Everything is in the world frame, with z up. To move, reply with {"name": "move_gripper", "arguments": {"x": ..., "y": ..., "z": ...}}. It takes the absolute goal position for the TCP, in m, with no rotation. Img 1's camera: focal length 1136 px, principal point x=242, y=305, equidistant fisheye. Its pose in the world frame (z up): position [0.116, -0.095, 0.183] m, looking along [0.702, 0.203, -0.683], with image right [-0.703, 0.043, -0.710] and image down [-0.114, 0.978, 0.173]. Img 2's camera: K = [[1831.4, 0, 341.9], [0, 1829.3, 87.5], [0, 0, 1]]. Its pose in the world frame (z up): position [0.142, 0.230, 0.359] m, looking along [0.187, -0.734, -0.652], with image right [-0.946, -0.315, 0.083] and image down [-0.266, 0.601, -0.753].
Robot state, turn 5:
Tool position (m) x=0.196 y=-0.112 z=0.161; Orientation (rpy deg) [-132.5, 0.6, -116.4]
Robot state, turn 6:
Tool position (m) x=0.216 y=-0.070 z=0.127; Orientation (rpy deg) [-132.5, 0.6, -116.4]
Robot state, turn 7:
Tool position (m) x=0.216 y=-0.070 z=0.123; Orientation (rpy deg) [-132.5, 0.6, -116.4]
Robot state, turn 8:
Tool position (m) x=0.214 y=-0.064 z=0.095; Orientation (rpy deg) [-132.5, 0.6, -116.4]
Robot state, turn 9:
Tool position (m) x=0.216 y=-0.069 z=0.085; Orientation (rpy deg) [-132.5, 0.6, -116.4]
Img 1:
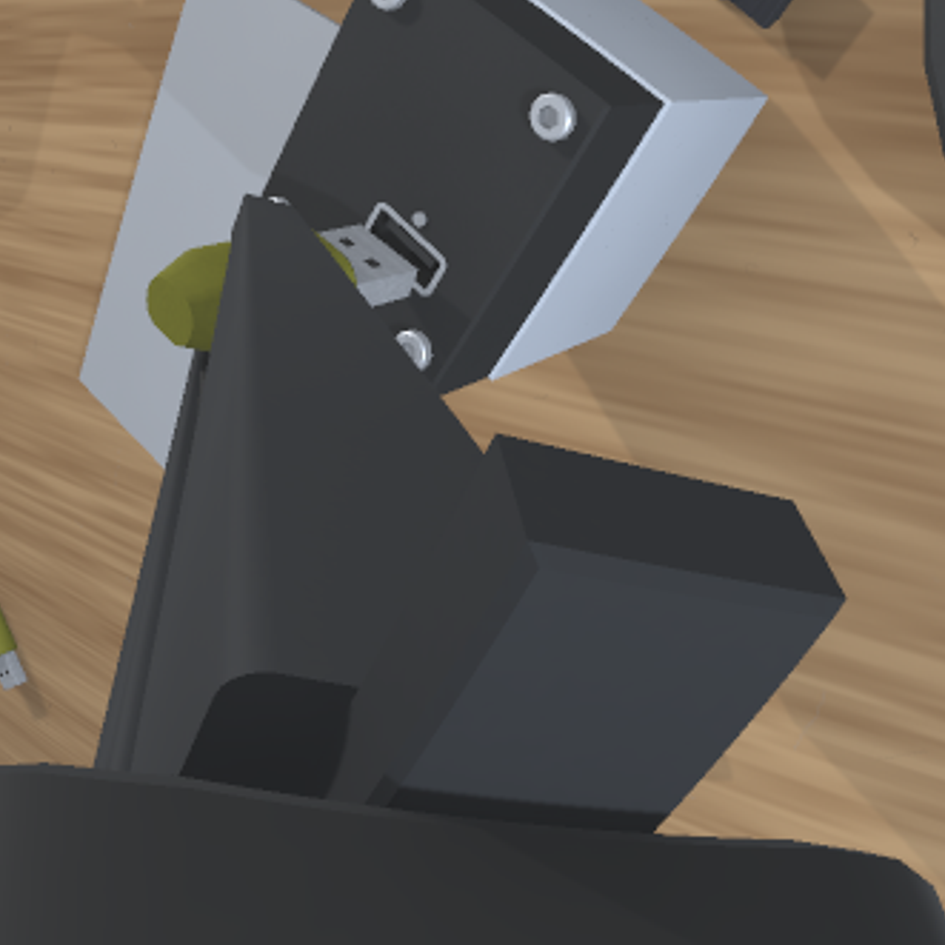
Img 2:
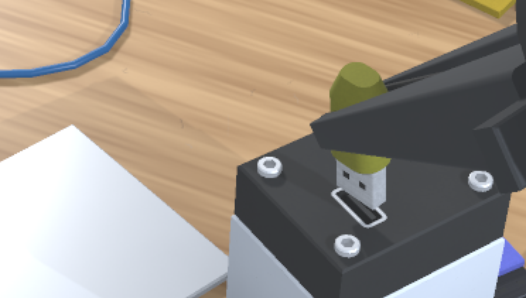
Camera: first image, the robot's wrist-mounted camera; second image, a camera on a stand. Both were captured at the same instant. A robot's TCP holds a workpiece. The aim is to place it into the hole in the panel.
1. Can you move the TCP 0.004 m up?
{"name": "move_gripper", "arguments": {"x": 0.216, "y": -0.069, "z": 0.089}}

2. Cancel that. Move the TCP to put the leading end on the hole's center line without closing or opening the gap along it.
{"name": "move_gripper", "arguments": {"x": 0.216, "y": -0.070, "z": 0.085}}

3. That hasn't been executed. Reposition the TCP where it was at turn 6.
{"name": "move_gripper", "arguments": {"x": 0.216, "y": -0.070, "z": 0.127}}
